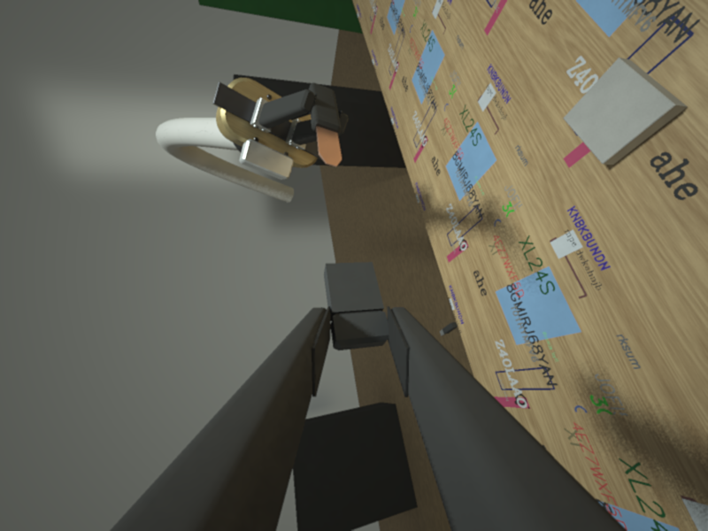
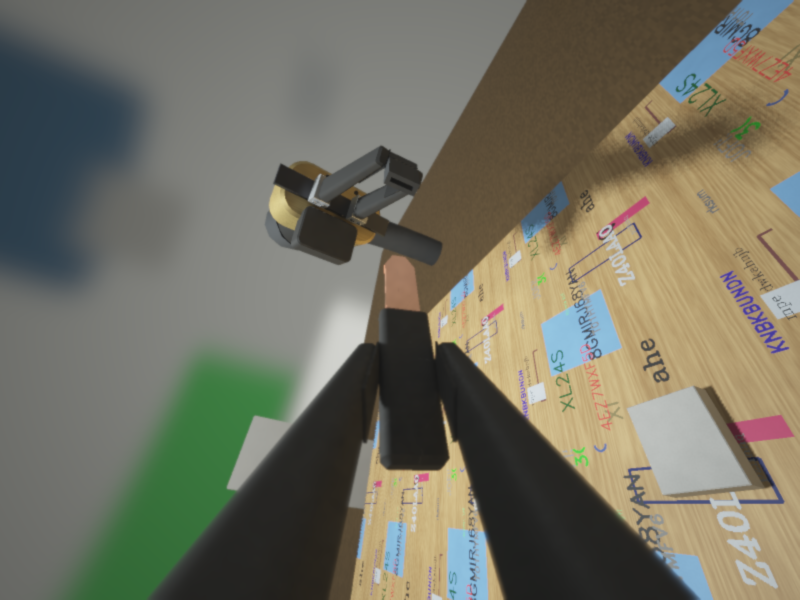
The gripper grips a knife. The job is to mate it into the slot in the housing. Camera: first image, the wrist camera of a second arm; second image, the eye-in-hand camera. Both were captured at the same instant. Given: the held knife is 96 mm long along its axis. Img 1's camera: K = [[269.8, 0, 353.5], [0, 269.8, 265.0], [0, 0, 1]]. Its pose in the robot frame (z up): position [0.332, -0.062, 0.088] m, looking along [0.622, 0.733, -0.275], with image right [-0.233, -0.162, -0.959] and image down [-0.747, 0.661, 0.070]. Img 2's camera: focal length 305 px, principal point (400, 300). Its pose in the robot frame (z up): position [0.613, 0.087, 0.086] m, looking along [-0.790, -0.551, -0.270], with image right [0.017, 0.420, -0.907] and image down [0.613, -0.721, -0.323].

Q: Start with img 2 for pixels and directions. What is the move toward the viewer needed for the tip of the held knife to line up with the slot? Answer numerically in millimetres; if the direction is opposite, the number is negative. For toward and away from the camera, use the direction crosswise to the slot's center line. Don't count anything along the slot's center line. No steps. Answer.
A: 6.1
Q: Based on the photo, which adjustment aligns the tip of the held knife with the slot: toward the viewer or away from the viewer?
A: toward
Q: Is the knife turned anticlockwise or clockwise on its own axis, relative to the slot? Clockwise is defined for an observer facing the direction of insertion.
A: anticlockwise
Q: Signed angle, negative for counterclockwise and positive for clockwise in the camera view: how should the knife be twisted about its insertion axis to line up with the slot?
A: 12°
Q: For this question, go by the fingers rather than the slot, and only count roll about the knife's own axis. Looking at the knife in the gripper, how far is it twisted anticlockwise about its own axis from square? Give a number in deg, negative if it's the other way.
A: -14
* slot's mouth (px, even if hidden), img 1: (347, 268)
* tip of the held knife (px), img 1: (331, 164)
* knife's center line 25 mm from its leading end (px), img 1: (328, 141)
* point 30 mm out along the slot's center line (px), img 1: (338, 221)
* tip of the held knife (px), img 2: (398, 256)
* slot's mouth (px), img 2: (401, 184)
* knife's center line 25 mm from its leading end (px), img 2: (401, 291)
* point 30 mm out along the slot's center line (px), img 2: (402, 206)
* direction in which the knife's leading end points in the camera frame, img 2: [-0.05, -0.71, 0.70]
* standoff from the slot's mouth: 69.9 mm
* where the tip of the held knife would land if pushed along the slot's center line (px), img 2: (397, 193)
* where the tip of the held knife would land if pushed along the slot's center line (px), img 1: (350, 259)
